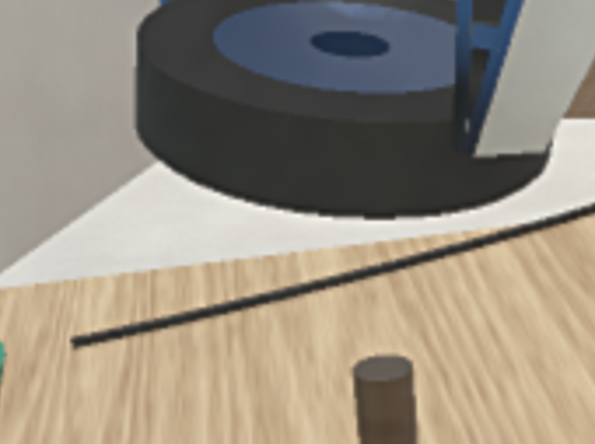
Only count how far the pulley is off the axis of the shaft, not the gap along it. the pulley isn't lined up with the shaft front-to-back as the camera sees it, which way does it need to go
back, away from the camera

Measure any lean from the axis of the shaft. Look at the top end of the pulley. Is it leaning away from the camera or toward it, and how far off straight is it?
Toward the camera, 4 degrees

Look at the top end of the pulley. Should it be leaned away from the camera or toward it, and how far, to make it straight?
Away from the camera, 4 degrees

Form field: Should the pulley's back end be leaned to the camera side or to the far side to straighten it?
The back end should be leaned 4° to the far side.

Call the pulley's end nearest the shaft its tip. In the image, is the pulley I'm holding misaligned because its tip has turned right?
No

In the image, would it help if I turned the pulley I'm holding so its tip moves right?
Yes

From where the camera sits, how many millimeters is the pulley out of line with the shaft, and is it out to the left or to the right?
3 mm, to the left

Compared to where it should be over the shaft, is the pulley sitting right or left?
left

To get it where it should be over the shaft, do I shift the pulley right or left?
right
